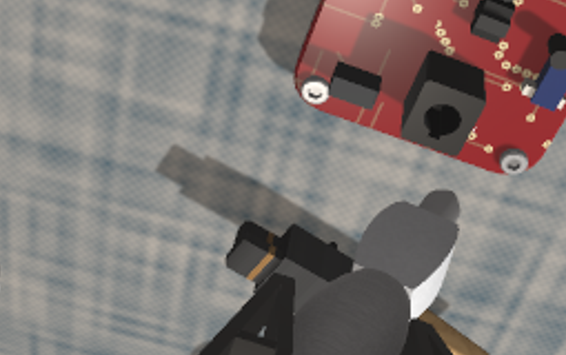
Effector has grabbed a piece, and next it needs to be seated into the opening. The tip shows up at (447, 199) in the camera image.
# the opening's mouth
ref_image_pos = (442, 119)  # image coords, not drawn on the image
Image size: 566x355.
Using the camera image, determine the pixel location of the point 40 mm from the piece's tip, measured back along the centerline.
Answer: (348, 335)

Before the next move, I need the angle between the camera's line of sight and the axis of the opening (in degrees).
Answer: 34.4 degrees

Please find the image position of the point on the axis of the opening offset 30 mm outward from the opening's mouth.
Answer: (438, 221)

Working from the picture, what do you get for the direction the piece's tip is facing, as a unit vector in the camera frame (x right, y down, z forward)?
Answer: [0.43, -0.48, 0.76]

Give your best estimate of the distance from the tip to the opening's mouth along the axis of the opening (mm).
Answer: 24 mm

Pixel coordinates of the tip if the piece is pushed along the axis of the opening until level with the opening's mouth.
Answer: (450, 120)

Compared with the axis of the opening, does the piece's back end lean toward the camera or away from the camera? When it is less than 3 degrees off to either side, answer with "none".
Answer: toward

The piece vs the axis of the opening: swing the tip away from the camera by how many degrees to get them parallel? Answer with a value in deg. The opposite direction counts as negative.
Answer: -8.2

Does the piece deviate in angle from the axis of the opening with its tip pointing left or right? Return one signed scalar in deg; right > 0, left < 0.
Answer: 19.1

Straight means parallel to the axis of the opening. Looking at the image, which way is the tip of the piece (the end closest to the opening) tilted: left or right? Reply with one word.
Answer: right

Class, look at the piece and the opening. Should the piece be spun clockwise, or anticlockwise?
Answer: clockwise

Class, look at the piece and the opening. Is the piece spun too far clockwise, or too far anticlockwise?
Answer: anticlockwise

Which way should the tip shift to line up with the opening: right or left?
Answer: left

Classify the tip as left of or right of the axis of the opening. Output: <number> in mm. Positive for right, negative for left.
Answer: 2

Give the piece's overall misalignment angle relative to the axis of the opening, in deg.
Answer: 20.7 degrees
